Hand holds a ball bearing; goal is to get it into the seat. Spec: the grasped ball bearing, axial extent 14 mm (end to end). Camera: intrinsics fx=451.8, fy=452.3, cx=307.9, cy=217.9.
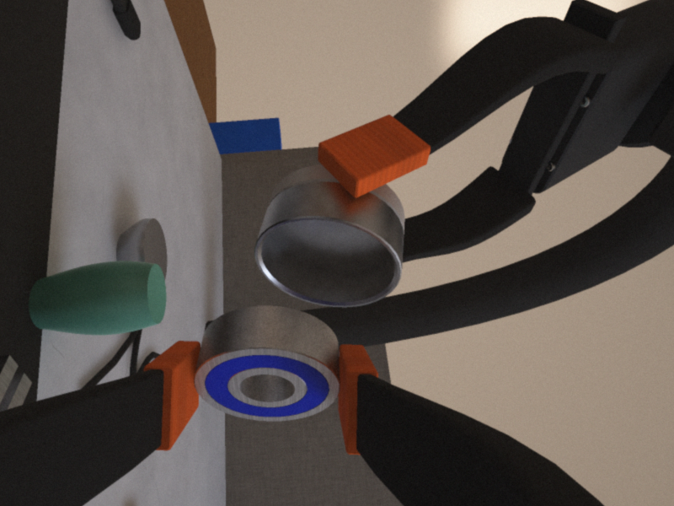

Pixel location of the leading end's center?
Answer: (270, 347)
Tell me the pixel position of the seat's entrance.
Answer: (326, 267)
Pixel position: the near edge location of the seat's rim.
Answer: (338, 224)
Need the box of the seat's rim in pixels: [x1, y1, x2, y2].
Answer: [260, 222, 394, 304]
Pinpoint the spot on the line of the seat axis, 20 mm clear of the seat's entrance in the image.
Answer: (315, 322)
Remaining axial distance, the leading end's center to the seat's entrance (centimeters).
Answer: 2.3 cm
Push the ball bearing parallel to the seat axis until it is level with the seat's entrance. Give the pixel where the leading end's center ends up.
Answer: (286, 285)
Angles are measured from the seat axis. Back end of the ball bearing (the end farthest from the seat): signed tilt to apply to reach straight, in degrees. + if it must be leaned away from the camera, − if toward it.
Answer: 8°
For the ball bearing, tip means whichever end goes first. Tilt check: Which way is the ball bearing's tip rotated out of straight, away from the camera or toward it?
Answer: The tip is rotated 8° away from the camera.
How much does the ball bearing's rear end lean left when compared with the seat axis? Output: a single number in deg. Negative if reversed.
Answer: -9
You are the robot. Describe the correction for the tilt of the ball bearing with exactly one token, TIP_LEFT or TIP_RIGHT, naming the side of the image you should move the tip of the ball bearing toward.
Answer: TIP_RIGHT
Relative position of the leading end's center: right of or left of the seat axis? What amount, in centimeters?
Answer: 1.2 cm left
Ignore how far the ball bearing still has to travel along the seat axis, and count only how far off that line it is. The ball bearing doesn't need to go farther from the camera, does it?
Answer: No, it doesn't.
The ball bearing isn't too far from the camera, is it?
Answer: Yes, it is.
